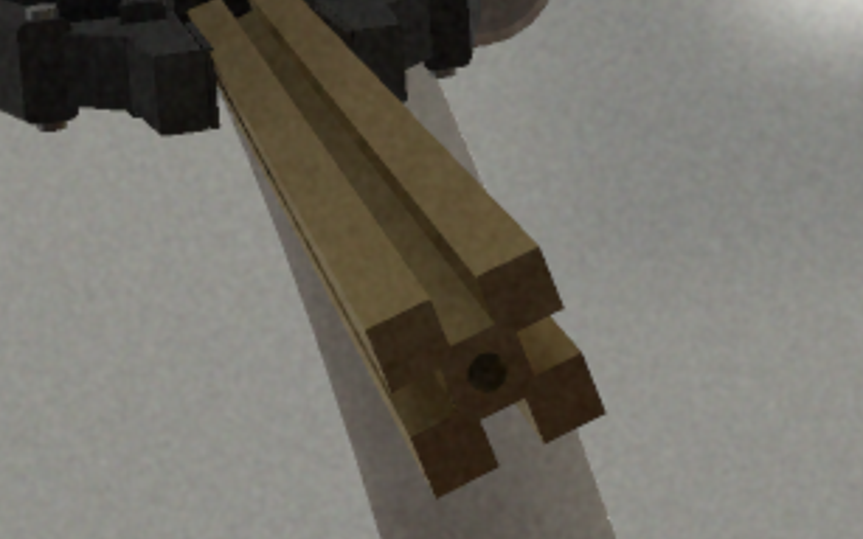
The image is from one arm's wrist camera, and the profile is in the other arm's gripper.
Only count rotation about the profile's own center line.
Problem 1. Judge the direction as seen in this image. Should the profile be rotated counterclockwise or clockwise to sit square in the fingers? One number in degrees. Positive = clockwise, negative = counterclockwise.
17.7
